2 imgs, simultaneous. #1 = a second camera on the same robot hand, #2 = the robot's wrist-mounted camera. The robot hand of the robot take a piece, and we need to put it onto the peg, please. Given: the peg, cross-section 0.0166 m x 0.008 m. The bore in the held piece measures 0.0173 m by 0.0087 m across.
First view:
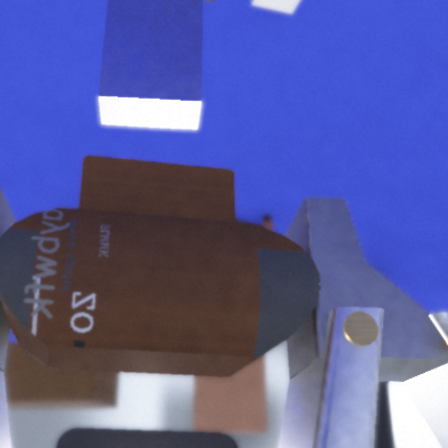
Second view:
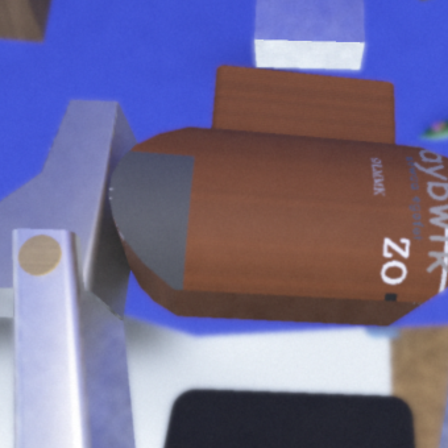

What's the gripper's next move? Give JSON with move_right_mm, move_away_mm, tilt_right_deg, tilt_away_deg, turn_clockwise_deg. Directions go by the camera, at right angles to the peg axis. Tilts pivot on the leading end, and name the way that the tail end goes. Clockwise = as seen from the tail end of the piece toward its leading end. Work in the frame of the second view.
{"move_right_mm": 1.2, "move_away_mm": 5.2, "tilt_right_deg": 1, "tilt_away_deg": 0, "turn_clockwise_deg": -7}
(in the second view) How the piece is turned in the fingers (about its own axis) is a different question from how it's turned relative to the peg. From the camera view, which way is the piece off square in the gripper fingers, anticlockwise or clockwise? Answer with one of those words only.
clockwise
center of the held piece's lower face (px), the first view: (154, 184)
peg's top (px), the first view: (149, 113)
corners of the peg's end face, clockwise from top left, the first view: (98, 96), (201, 101), (197, 129), (101, 124)
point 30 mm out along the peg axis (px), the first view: (140, 284)
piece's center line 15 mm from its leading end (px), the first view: (151, 268)
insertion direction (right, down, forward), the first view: [0.03, -0.92, 0.40]
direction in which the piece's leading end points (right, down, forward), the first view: [0.02, -0.92, 0.40]
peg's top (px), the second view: (309, 55)
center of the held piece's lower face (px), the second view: (300, 99)
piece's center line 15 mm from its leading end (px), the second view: (296, 198)
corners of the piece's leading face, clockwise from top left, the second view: (216, 62), (396, 80), (370, 129), (213, 115)
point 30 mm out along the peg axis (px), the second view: (306, 241)
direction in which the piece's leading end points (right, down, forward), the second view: [0.02, -0.92, 0.40]
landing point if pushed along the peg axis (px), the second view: (301, 36)
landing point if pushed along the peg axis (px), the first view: (156, 131)
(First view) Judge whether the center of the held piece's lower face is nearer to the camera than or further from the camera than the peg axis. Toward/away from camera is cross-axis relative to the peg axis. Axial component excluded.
further
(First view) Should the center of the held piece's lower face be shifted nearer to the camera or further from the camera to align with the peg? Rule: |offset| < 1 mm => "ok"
nearer
